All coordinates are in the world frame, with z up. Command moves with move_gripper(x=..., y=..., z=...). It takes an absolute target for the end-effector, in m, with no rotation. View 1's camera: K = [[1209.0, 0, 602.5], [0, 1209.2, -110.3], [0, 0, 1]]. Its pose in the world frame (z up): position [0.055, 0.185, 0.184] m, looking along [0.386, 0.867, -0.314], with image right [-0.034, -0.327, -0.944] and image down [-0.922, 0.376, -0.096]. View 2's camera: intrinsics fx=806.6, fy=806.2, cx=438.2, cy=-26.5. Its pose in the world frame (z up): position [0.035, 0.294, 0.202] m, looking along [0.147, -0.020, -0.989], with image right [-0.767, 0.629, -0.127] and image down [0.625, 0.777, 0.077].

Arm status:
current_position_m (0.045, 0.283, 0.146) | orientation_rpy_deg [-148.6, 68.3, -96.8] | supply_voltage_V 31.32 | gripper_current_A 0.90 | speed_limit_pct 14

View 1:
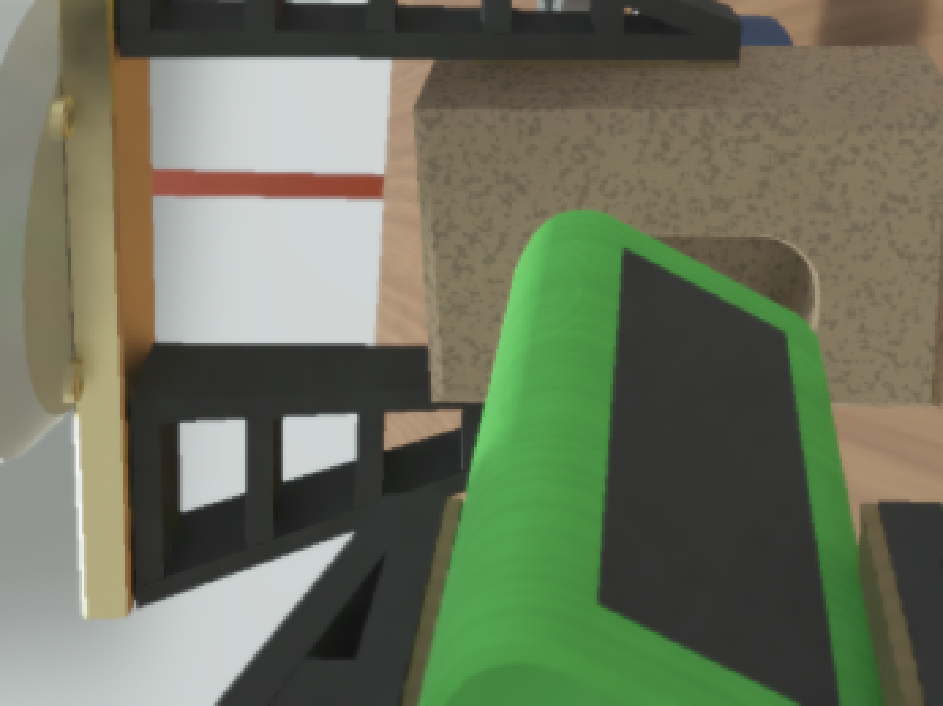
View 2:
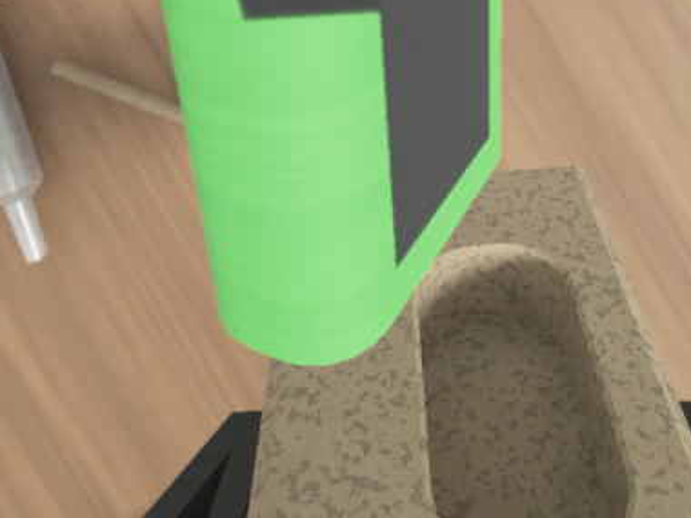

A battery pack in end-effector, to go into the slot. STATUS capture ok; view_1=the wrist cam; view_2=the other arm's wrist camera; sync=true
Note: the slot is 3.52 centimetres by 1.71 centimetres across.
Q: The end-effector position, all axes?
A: (0.045, 0.283, 0.146)
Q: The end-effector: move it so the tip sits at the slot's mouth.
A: move_gripper(x=0.048, y=0.304, z=0.137)
